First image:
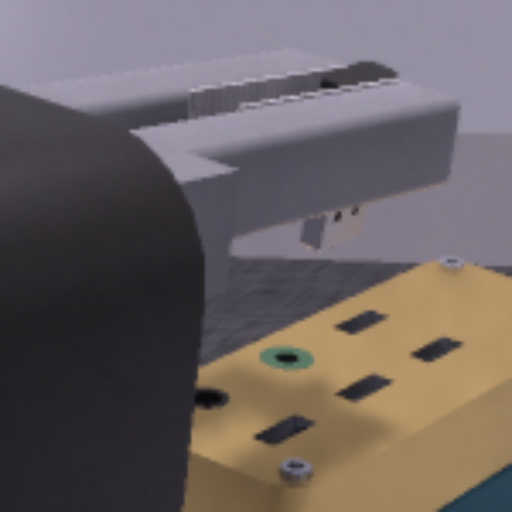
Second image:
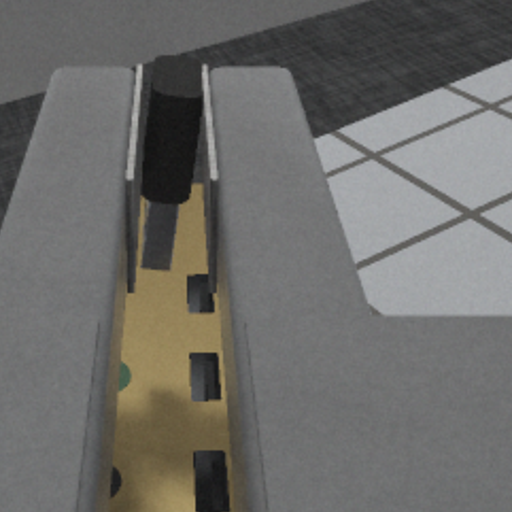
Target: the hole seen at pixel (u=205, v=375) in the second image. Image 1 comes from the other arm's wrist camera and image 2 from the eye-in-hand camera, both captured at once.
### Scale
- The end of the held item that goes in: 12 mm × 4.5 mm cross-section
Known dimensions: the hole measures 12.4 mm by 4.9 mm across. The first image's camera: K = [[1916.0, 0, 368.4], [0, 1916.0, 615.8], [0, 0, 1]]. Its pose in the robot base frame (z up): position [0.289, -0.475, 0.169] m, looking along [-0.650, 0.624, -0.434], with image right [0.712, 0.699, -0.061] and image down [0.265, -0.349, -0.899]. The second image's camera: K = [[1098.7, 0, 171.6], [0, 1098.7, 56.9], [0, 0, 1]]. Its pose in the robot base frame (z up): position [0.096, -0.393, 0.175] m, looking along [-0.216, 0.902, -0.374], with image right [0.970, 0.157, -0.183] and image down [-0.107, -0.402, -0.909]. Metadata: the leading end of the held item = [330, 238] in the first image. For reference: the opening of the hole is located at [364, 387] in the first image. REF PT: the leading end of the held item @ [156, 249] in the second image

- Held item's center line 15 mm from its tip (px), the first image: [345, 156]
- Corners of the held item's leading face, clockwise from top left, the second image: [142, 227], [170, 229], [170, 272], [140, 269]
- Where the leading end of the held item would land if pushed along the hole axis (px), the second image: [156, 388]
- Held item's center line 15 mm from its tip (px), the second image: [167, 162]

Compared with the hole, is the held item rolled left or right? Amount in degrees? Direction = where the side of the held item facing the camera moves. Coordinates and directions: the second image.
Left, 1°
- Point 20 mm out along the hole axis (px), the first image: [374, 281]
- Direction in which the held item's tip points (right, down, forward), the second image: [-0.12, 0.92, 0.38]
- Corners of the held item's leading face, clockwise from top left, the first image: [298, 242], [340, 225], [361, 235], [319, 253]
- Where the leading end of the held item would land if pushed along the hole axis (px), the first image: [318, 378]

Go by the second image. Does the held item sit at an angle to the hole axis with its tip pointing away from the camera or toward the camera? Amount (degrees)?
0°

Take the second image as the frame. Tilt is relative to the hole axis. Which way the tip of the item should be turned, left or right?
It should be turned to the right.

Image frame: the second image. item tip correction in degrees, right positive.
7

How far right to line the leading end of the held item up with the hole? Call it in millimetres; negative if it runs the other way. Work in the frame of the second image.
8

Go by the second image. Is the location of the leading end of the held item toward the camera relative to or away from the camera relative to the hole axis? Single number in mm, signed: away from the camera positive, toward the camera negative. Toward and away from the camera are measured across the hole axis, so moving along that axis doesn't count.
-3

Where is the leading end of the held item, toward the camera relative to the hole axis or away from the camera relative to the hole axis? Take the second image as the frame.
Toward
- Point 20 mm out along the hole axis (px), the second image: [206, 272]

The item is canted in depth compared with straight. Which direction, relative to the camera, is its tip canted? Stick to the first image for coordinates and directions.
Away from the camera

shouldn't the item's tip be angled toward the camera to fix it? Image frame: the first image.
yes

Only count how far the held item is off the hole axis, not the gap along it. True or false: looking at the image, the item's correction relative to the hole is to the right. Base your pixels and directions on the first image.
True

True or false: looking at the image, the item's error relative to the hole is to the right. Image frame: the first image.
False
